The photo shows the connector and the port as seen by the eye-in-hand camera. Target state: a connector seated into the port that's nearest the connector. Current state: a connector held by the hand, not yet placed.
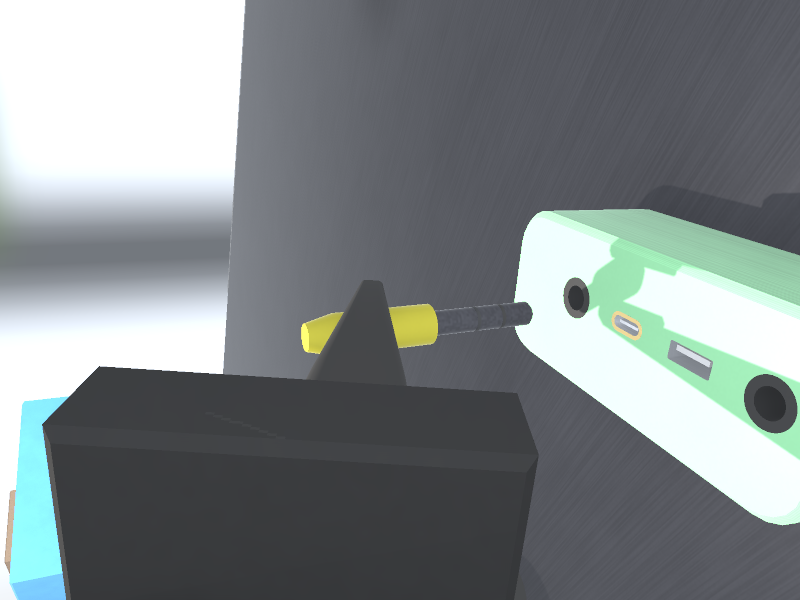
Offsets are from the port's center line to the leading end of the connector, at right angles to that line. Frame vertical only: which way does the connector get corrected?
Toward the top

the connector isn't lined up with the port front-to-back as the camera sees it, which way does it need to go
forward, toward the camera
